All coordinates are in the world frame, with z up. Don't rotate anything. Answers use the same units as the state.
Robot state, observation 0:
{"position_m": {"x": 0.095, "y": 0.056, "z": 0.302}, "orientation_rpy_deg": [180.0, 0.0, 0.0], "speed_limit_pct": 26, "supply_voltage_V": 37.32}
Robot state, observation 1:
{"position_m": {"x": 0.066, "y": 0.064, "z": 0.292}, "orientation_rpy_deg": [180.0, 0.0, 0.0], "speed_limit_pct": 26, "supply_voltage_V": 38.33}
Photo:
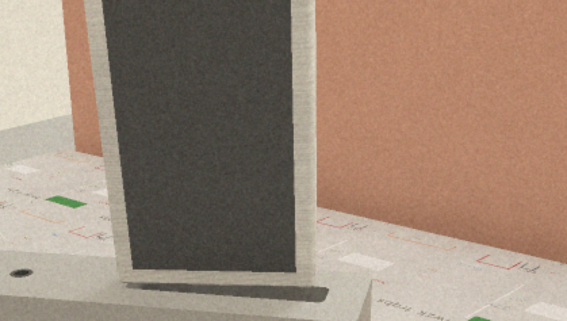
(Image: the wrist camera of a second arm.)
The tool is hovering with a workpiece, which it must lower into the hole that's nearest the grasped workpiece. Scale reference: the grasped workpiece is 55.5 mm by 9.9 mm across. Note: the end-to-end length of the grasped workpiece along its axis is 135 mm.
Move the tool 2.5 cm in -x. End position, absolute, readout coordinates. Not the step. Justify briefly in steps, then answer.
Now at {"x": 0.066, "y": 0.064, "z": 0.292}
Move by {"x": -0.025, "y": 0.000, "z": 0.000}
x: 0.066 - 0.025 = 0.041
y: 0.064 + 0.000 = 0.064
z: 0.292 + 0.000 = 0.292
So: {"x": 0.041, "y": 0.064, "z": 0.292}
